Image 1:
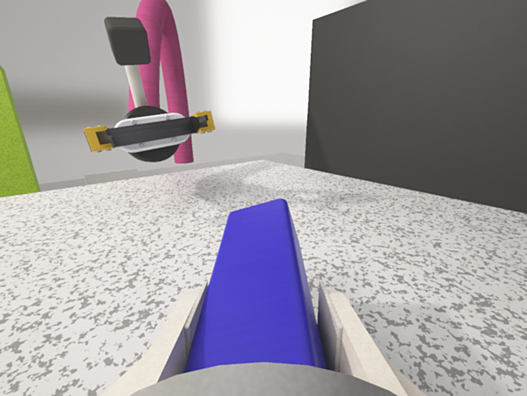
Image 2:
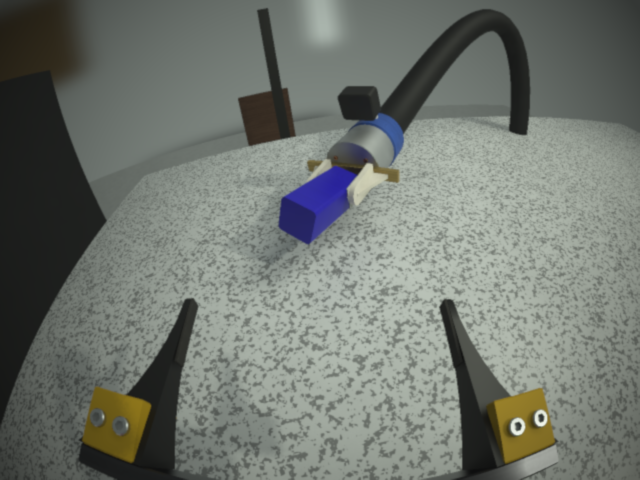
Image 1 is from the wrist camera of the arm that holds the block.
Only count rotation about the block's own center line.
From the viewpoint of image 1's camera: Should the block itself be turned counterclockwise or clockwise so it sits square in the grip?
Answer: Clockwise
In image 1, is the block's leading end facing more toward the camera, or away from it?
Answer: Away
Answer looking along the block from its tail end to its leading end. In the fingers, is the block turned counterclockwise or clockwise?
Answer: Counterclockwise
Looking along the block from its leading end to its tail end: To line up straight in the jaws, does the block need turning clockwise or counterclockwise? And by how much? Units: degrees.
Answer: 17 deg counterclockwise
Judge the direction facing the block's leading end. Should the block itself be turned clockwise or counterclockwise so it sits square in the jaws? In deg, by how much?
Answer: 17 deg counterclockwise
